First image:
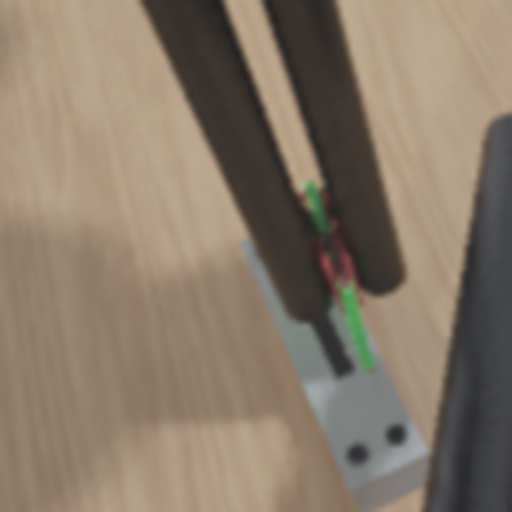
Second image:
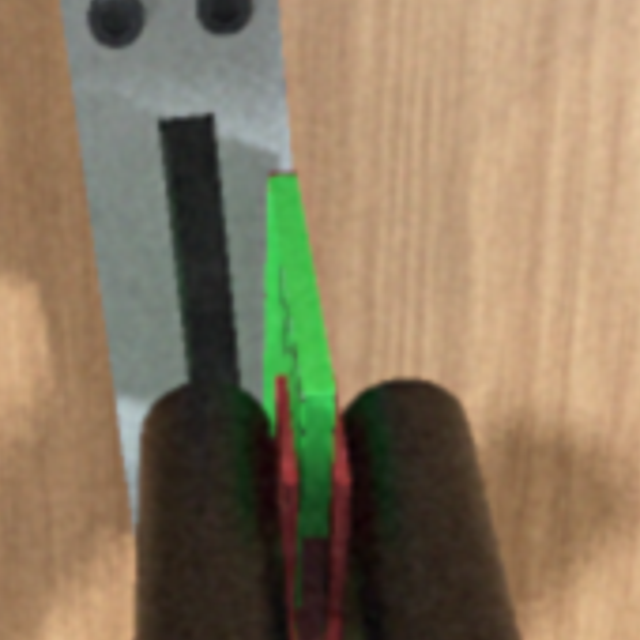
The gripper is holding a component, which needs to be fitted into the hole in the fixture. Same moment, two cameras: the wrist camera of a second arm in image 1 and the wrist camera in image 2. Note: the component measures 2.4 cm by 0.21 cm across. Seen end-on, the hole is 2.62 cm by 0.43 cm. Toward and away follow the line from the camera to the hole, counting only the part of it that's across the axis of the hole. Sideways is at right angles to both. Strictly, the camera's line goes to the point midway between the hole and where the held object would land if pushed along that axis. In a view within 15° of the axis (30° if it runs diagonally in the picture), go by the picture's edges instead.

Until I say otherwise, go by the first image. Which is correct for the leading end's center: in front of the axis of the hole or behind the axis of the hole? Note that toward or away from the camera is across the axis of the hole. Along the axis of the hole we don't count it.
In front
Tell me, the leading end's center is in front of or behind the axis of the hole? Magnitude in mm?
In front, 2.8 mm
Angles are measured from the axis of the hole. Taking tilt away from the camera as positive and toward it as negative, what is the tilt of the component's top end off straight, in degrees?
-2°
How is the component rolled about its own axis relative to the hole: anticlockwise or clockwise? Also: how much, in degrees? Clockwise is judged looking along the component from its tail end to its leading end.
Clockwise, 6 degrees
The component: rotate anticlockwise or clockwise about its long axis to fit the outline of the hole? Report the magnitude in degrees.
Anticlockwise, 6 degrees
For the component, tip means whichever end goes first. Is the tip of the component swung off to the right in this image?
No.
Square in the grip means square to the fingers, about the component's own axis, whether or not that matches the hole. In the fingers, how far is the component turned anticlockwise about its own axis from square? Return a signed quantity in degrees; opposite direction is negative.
0
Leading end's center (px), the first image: (352, 319)
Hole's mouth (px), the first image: (322, 323)
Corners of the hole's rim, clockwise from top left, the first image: (289, 278), (308, 270), (357, 371), (336, 381)
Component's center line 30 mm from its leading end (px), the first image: (329, 239)
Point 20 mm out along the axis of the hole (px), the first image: (300, 272)
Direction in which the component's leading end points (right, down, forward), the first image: [-0.01, 0.54, 0.84]
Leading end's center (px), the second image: (278, 311)
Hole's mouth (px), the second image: (203, 273)
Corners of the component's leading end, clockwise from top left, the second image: (268, 170), (296, 169), (288, 440), (262, 441)
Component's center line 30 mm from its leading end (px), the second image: (310, 531)
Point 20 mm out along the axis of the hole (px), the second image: (204, 400)
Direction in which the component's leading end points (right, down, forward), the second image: [0.01, -0.61, 0.80]
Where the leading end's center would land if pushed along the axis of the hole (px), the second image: (277, 301)
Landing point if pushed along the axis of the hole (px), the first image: (353, 323)
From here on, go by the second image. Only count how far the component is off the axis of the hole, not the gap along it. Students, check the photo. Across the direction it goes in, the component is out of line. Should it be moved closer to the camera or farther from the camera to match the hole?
Closer
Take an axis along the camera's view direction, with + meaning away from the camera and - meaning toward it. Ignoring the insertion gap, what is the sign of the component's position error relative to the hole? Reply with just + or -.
+
